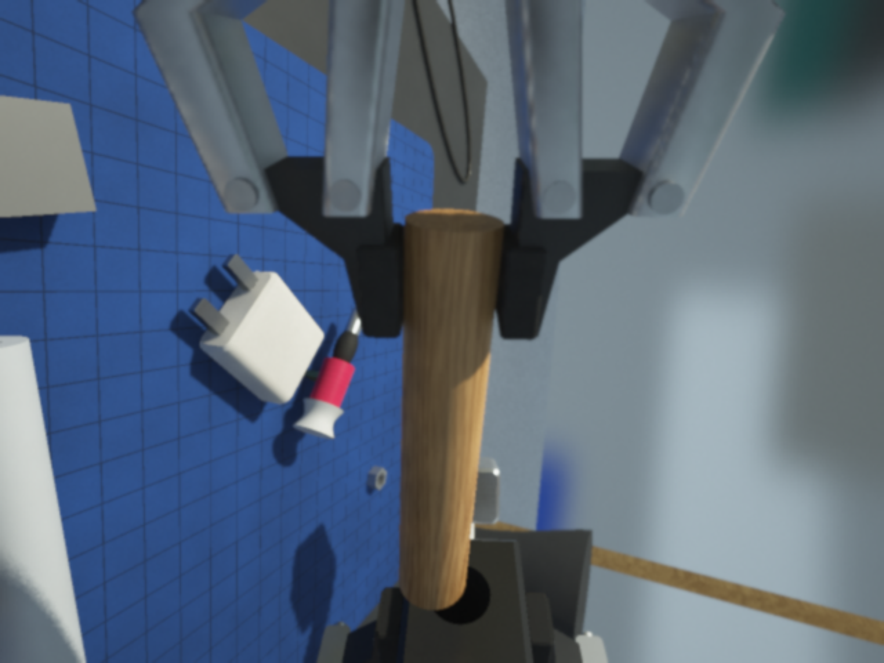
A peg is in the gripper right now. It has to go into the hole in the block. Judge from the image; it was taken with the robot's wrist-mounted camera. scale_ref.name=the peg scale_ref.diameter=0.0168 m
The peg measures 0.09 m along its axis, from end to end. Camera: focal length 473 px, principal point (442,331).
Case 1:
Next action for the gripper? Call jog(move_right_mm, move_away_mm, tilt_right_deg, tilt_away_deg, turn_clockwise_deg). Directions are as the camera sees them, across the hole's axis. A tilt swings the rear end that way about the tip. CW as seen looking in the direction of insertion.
jog(7.2, 4.9, -3, -3, 0)
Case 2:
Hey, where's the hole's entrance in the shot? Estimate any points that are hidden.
(459,592)
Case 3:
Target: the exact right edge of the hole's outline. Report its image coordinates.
(490,593)
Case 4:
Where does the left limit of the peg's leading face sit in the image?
(398,575)
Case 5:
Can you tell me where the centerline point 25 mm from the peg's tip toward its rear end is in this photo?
(436,504)
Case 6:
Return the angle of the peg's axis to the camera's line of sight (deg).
36.5
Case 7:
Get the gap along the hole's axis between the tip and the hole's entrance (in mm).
14
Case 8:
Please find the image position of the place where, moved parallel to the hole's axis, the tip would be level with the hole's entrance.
(432,609)
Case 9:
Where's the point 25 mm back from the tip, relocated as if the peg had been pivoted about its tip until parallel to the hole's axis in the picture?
(431,508)
